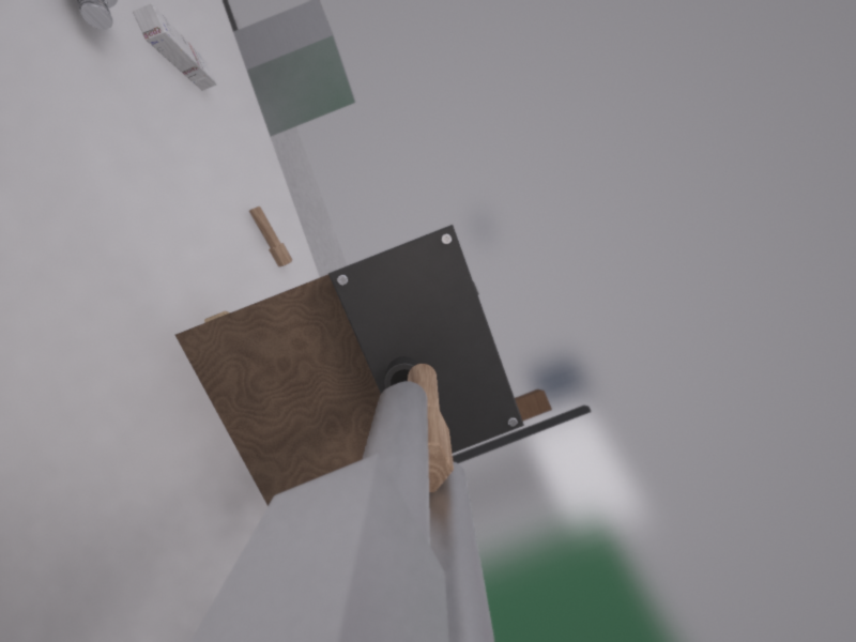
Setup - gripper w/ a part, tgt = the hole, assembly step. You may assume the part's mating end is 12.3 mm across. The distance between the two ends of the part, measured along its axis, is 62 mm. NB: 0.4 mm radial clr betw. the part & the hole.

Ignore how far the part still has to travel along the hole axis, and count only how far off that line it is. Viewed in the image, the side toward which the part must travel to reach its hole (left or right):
Left
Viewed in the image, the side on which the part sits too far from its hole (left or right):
Right
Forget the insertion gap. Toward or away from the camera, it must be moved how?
Away from the camera
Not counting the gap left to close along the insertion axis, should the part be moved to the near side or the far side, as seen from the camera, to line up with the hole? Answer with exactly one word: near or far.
far
